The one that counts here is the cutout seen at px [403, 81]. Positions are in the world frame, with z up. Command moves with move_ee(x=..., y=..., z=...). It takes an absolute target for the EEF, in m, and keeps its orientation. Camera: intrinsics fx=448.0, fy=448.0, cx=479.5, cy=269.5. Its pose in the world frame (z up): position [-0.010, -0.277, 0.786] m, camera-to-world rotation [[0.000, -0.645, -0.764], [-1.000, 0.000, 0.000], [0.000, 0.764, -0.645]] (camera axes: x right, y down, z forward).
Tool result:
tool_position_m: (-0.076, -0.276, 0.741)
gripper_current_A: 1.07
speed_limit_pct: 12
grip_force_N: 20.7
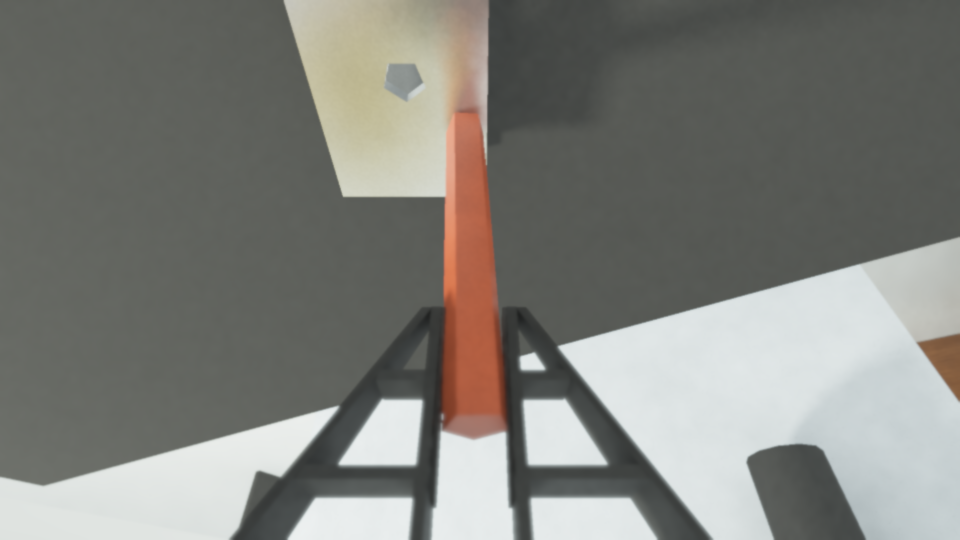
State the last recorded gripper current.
1.07 A
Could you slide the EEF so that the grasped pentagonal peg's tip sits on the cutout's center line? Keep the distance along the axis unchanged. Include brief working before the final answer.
Now at (-0.076, -0.276, 0.741)
Move by (0.012, 0.014, 0.000)
x: -0.076 + 0.012 = -0.064
y: -0.276 + 0.014 = -0.262
z: 0.741 + 0.000 = 0.741
Final answer: move_ee(x=-0.064, y=-0.262, z=0.741)
